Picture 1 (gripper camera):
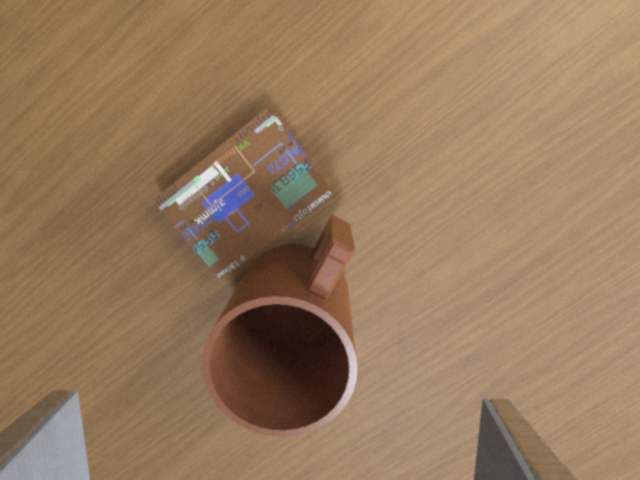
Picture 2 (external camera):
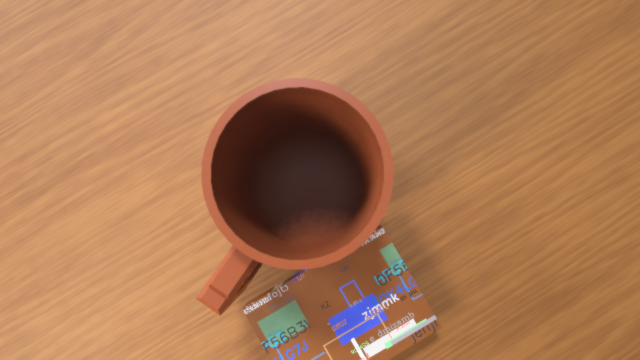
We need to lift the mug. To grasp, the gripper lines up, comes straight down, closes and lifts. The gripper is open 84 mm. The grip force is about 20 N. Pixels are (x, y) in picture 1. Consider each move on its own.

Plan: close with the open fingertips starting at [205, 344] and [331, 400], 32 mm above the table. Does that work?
No.

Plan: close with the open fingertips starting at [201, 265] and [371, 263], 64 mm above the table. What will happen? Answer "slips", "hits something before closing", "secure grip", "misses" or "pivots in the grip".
secure grip

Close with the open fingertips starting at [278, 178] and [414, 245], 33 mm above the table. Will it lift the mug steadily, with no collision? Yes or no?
Yes

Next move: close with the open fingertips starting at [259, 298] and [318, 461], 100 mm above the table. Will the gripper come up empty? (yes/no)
yes

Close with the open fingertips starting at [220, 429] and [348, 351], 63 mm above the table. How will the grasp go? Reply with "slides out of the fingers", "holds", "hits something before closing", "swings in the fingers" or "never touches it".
hits something before closing

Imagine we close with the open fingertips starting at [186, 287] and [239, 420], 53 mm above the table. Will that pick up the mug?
No.
